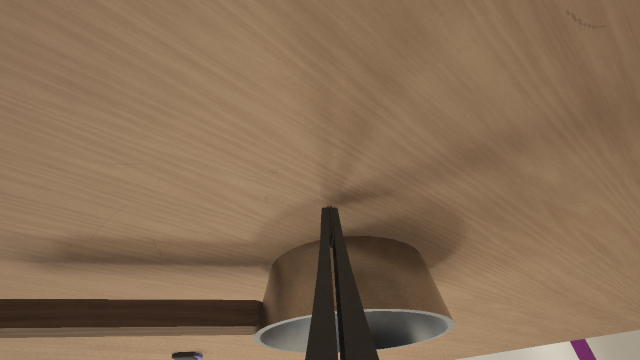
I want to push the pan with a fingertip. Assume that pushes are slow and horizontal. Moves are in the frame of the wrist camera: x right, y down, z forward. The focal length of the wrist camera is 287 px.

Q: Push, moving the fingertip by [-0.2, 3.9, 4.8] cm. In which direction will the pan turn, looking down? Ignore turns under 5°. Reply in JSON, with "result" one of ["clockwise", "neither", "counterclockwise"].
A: {"result": "neither"}
